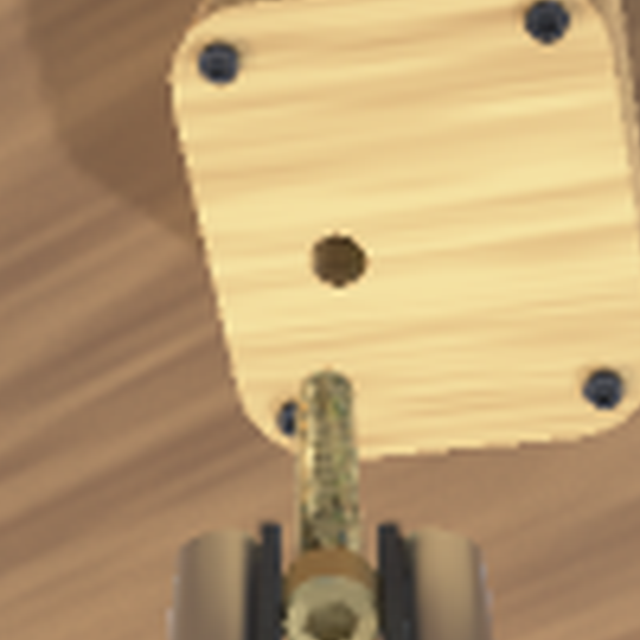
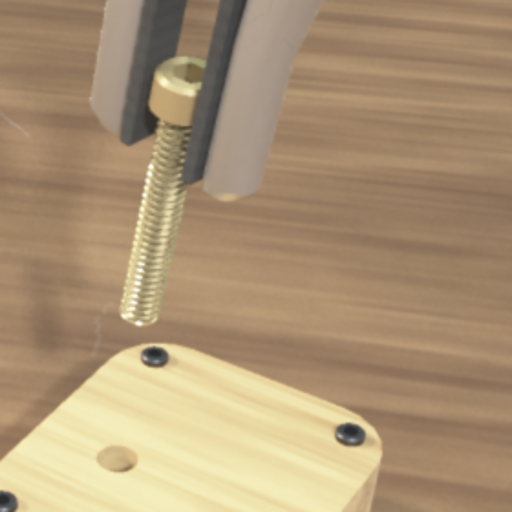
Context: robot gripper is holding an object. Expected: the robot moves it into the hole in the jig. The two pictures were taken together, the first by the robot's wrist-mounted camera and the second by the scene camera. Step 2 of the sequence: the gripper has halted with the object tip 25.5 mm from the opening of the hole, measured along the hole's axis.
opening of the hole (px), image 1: [338, 261]
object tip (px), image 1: [326, 392]
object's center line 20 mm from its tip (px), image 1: [329, 515]
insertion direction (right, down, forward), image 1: [0.13, -0.42, 0.90]
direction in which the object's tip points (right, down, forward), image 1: [0.00, -0.41, 0.91]
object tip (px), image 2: [138, 313]
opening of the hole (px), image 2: [117, 458]
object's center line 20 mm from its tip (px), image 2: [166, 183]
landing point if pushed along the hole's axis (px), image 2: [128, 465]
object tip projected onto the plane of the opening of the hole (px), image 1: [358, 261]
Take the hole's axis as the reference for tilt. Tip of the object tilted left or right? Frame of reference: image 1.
Left
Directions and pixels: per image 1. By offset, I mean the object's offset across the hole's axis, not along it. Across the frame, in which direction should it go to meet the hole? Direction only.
left
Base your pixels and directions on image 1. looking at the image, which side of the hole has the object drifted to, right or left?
right
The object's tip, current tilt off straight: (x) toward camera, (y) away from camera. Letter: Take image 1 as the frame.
y
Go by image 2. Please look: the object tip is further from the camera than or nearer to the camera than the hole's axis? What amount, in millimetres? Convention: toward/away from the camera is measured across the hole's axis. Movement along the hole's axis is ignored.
1.3 mm nearer
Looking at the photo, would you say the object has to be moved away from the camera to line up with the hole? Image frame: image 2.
Yes
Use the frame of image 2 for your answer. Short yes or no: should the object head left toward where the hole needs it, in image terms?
Yes
